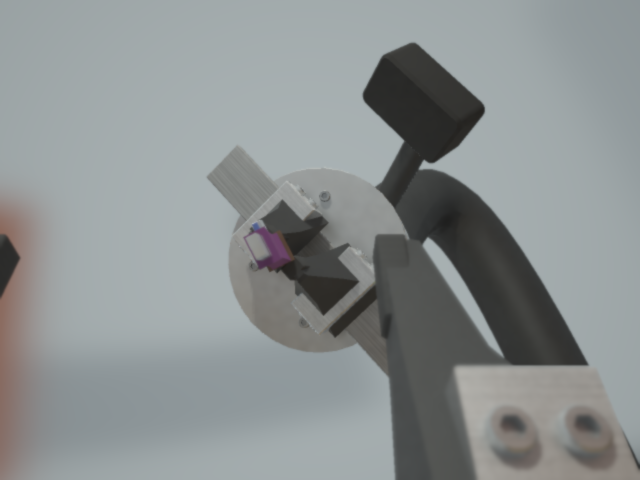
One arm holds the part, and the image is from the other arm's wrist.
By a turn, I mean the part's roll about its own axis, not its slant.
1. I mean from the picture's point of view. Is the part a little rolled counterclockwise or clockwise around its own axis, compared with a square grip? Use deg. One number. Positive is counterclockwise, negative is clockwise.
-16
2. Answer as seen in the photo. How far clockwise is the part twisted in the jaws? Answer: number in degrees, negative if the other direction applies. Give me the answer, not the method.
16
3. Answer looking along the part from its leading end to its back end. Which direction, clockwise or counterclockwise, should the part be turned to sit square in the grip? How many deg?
16 deg counterclockwise
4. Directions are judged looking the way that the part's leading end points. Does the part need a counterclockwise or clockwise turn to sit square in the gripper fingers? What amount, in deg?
16 deg clockwise
